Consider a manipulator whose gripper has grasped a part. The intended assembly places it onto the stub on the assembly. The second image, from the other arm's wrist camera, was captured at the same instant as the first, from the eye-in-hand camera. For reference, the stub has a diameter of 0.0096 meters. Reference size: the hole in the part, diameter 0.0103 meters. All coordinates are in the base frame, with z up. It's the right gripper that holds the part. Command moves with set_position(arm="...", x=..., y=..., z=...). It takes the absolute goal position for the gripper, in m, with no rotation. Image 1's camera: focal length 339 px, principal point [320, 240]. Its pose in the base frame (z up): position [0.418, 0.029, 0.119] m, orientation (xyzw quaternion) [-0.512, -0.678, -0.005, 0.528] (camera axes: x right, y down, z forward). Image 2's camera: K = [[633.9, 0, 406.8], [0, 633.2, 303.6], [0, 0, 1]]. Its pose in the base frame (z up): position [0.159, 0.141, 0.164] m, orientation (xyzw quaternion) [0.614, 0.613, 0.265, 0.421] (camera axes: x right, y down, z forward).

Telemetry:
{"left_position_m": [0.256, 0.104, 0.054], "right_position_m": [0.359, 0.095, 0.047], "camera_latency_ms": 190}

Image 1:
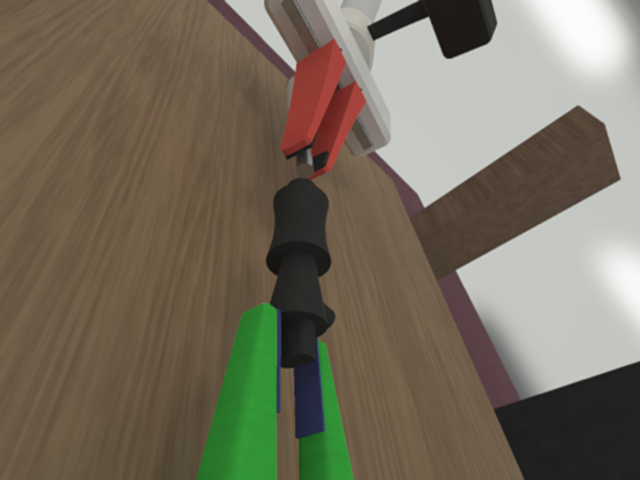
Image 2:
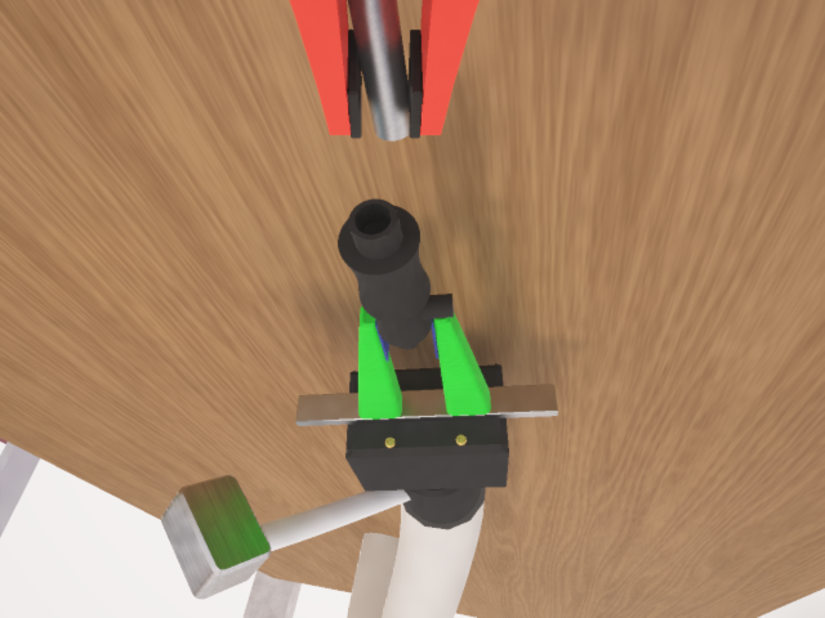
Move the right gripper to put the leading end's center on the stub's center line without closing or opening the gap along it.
set_position(arm="right", x=0.359, y=0.104, z=0.042)
